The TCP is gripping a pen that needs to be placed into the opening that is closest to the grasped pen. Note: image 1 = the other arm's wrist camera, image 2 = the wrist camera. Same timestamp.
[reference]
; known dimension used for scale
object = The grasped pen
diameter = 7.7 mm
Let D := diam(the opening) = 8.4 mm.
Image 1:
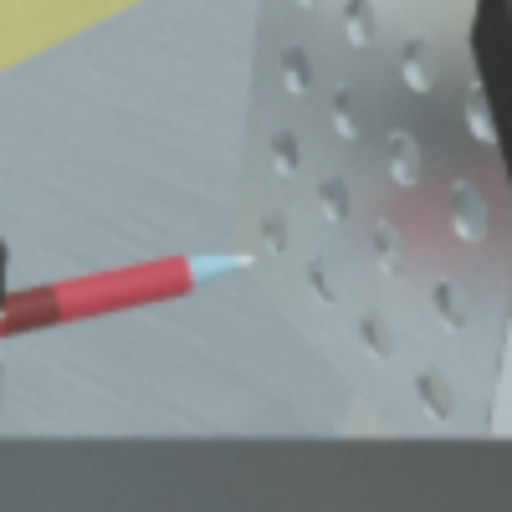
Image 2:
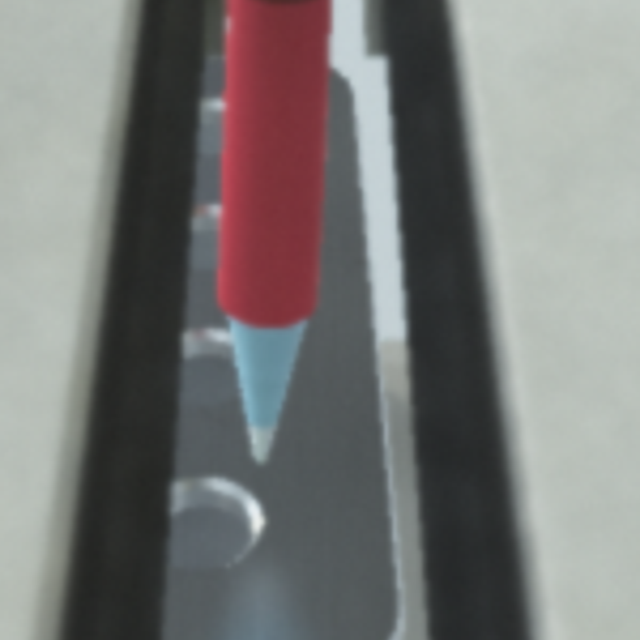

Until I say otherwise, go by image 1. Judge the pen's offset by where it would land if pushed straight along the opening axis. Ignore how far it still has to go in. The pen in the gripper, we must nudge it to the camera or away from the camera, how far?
To the camera, 2 mm.
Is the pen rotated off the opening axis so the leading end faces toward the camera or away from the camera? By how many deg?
Toward, 1.5 deg
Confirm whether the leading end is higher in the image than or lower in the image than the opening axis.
Lower
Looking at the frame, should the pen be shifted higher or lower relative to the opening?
Higher
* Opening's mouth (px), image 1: (275, 231)
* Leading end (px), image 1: (252, 258)
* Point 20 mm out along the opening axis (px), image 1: (184, 247)
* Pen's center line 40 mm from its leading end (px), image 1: (64, 301)
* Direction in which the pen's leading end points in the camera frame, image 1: [0.92, -0.13, 0.37]
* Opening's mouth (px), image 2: (201, 522)
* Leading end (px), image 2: (260, 458)
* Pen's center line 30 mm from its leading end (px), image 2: (275, 125)
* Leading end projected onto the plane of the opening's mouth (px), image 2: (261, 511)
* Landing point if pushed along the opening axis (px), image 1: (274, 254)
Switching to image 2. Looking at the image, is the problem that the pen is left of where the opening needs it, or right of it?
It's right of it.
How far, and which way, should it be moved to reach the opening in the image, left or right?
5 mm left
